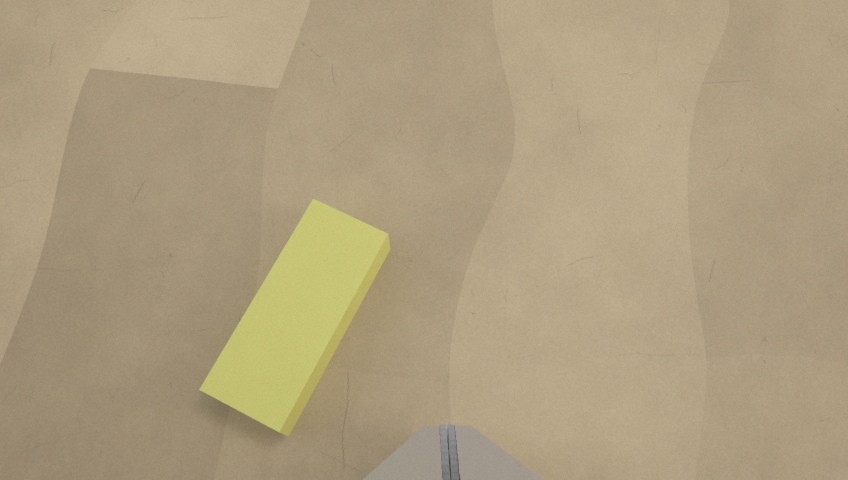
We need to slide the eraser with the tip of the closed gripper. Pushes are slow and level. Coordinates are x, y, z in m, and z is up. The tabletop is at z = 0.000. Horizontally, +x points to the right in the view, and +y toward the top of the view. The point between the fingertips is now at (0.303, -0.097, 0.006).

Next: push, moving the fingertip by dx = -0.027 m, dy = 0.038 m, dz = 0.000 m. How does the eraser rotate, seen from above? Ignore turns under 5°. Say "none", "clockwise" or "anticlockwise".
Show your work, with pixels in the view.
The push goes from (446, 445) to (336, 284).
In the view, it goes mostly up.
The center of mass is at (301, 314).
The push's line passes right of the center of mass.
Pushing up, right of the center of mass, turns it counterclockwise.
Answer: anticlockwise

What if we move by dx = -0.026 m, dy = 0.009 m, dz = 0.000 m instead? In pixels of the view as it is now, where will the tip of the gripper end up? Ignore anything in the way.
(336, 404)
